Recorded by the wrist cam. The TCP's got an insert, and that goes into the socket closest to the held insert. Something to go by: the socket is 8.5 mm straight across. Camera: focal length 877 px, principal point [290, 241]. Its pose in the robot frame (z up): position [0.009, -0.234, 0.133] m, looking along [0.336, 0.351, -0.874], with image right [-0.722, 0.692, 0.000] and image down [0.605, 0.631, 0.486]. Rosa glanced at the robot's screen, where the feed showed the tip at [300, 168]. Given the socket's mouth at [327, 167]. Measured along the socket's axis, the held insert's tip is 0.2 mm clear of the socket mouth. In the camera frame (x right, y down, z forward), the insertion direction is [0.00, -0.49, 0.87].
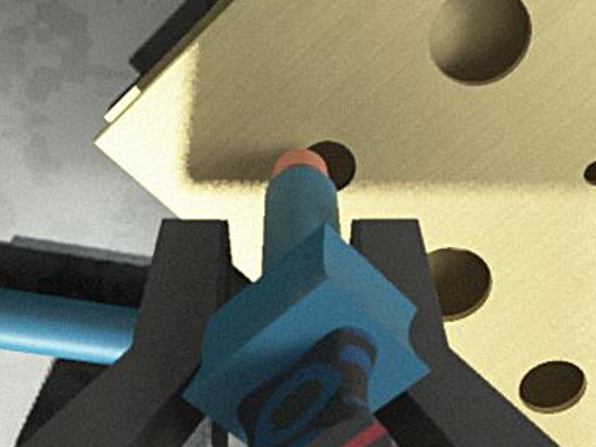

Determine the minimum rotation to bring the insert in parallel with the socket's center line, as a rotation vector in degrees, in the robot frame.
[0, 0, 0]

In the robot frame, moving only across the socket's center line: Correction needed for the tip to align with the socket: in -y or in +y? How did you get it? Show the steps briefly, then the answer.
Move right ≈ 4.0 mm, along [-0.77, 0.64, 0.00]
Move away from the camera ≈ 0.1 mm, along [0.64, 0.77, 0.00]
y: 4.0 × 0.64 + 0.1 × 0.77 = 2.6 mm
Answer: +y

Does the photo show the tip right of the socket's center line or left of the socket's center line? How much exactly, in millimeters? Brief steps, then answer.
Tip at [300, 168], socket at [327, 167]
Gap along the axis ≈ 0.2 mm
Pushed straight in, it lands at [300, 168]
Its miss has a component of 26.9 px left
Scale that way ≈ 6.65 px/mm
Offset = 26.9 / 6.65 = 4.0 mm
Answer: 4.0 mm left

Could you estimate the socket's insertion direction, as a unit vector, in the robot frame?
[0.00, 0.00, -1.00]

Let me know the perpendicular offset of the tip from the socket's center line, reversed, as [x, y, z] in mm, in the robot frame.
[-3.0, 2.7, 0.0]
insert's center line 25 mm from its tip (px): [302, 251]
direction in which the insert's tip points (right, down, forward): [0.00, -0.49, 0.87]
